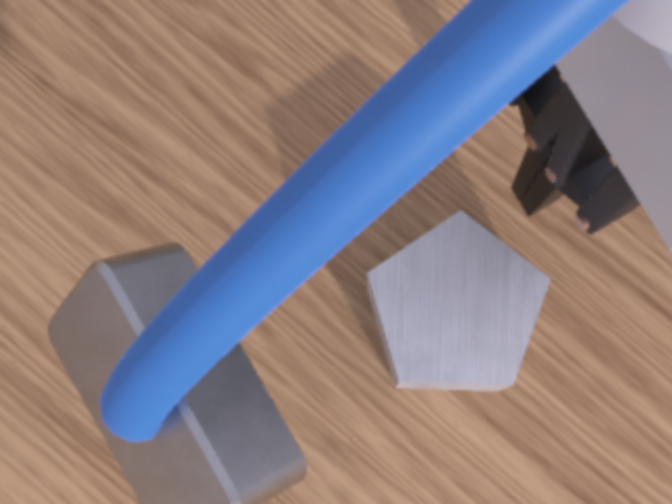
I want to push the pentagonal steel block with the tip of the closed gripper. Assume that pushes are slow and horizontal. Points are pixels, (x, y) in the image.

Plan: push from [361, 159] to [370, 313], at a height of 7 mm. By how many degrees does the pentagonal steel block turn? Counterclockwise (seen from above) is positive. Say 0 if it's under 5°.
25
